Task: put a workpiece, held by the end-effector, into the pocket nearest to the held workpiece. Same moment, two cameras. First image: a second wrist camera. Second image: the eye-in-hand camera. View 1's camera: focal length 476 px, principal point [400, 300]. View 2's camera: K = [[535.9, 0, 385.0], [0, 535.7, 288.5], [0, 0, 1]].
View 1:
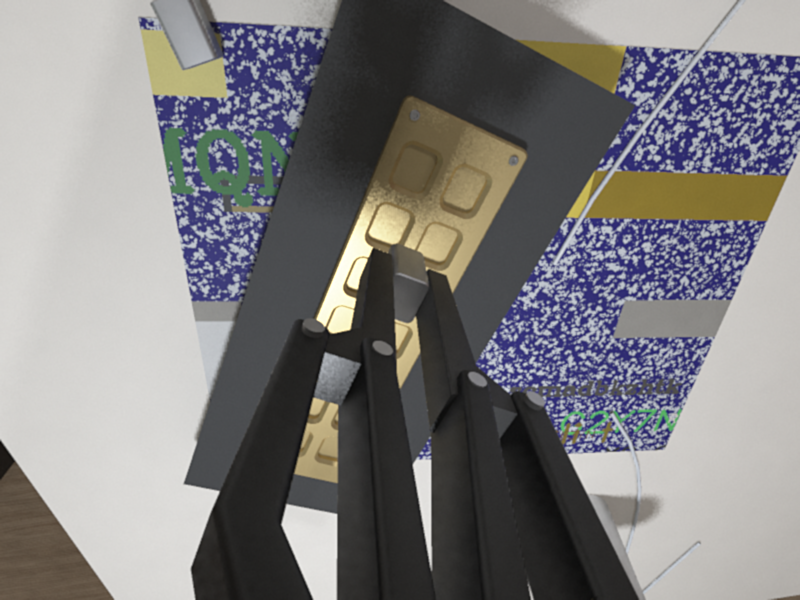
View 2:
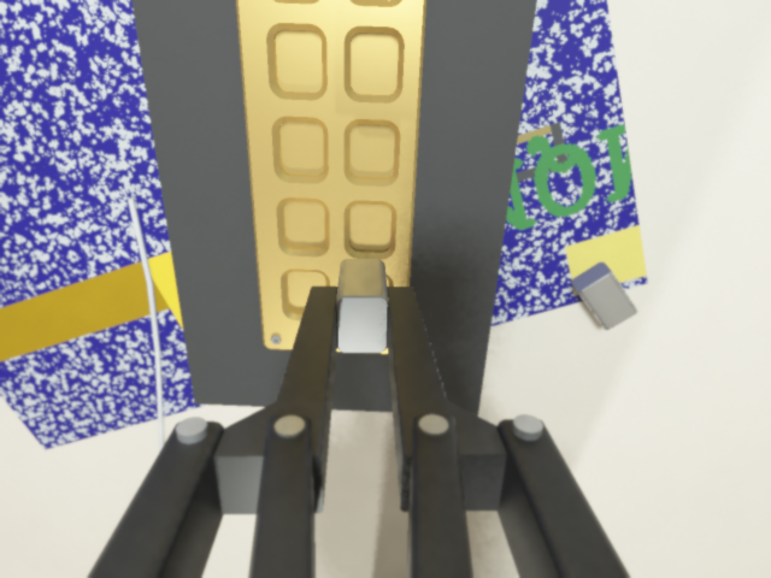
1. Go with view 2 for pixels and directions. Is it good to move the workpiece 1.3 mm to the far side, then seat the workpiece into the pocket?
No. That move goes the wrong way. Tilt the workpiece's back end 3 degrees left, pivoting on its tip. Shift the workpiece 1.3 mm to the near side. Then push it straight in.
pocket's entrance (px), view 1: [389, 228]
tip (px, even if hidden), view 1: [400, 266]
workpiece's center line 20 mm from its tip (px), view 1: [402, 293]
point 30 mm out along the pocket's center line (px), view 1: [396, 257]
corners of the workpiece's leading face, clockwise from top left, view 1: [393, 242], [424, 254], [406, 289], [377, 278]
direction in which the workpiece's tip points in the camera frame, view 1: [-0.03, -0.49, 0.87]
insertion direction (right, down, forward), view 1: [-0.10, -0.49, 0.87]
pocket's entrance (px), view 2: [370, 230]
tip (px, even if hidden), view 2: [362, 284]
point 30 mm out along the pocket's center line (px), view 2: [365, 265]
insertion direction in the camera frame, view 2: [0.02, -0.45, 0.90]
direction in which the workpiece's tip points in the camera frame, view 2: [-0.04, -0.42, 0.90]
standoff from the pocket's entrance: 40.0 mm
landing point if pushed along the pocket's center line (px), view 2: [369, 234]
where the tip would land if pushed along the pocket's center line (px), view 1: [391, 226]
